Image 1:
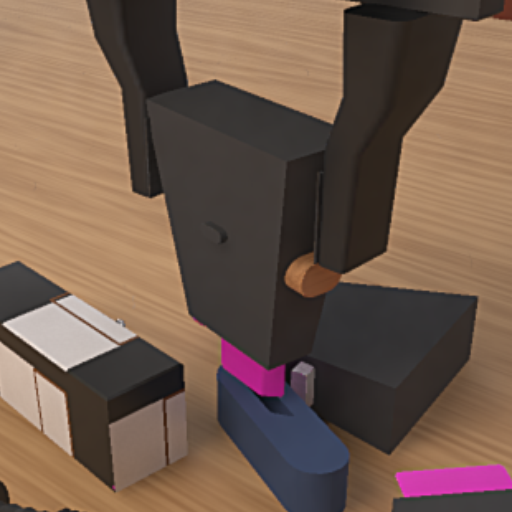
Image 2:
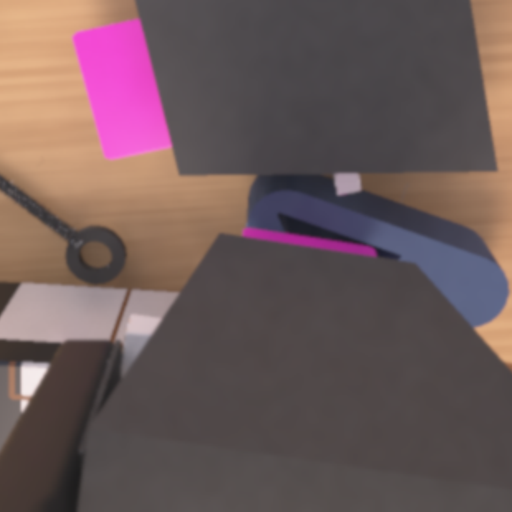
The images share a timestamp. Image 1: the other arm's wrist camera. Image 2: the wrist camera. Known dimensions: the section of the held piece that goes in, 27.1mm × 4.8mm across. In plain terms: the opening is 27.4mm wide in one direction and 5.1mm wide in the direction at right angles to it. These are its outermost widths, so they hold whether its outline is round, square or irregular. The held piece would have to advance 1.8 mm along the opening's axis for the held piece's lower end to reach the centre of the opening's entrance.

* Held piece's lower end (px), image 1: (247, 378)
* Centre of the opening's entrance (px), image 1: (263, 392)
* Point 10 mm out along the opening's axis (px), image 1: (263, 362)
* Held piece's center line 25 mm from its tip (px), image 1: (247, 300)
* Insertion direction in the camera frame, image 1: [0.07, 0.84, 0.54]
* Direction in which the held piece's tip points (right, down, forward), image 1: [0.07, 0.84, 0.54]
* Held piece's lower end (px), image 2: (306, 247)
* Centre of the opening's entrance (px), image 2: (336, 244)
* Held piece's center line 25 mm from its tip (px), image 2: (314, 311)
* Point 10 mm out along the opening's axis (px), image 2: (340, 267)
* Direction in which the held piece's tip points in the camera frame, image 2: [0.00, -0.21, 0.98]
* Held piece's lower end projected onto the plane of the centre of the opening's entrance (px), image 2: (306, 243)
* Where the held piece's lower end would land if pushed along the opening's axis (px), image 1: (247, 383)

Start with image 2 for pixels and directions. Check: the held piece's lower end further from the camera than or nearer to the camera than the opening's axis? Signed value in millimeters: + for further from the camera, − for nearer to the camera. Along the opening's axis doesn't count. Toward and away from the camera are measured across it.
-1.2

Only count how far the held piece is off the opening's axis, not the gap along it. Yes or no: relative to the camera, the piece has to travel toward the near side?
No

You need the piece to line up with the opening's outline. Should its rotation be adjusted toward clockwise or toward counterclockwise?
It should be adjusted toward clockwise.

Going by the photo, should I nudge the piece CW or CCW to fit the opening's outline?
Nudge it 11° CW.

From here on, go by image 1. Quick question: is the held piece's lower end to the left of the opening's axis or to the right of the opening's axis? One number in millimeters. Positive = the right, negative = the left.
-4.3

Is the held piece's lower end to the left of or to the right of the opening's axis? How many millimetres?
4.3 mm left

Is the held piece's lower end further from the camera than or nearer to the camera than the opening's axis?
Further
